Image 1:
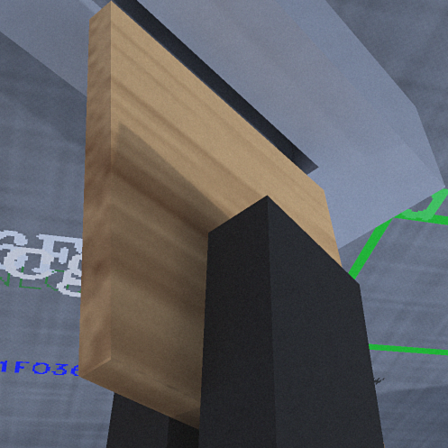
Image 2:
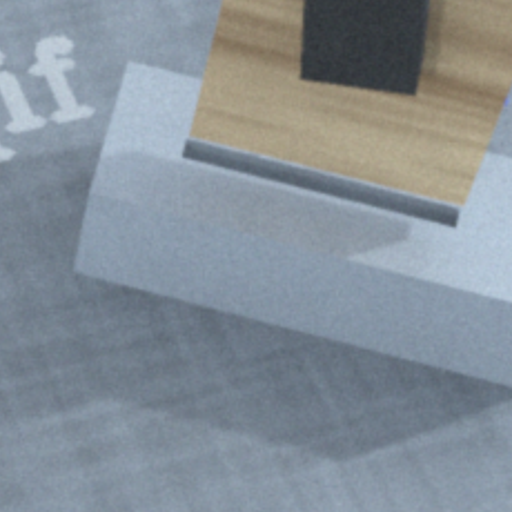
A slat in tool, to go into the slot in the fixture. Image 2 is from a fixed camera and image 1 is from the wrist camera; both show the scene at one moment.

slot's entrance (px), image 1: (217, 92)
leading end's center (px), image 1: (221, 115)
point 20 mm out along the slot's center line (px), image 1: (226, 164)
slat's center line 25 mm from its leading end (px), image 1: (234, 212)
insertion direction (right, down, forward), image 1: [-0.14, -0.77, 0.62]
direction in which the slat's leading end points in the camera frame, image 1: [-0.14, -0.77, 0.62]
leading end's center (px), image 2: (327, 163)
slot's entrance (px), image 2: (320, 182)
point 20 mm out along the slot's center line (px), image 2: (339, 124)
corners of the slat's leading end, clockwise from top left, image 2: (193, 119), (467, 189), (463, 207), (188, 136)
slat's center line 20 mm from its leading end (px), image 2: (346, 102)
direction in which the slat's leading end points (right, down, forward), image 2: [-0.08, 0.59, 0.80]
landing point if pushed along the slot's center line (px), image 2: (321, 182)
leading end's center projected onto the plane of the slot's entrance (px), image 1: (218, 92)

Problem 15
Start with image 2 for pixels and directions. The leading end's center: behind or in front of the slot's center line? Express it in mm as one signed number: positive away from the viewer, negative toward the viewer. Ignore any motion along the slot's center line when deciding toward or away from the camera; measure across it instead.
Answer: 0.2

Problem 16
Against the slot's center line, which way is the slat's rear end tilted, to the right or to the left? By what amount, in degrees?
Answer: 0°

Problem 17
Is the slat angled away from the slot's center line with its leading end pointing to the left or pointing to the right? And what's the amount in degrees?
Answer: 0°

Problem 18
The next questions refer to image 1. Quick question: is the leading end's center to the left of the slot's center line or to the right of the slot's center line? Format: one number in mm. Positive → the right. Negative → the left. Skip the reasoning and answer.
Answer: 0.2
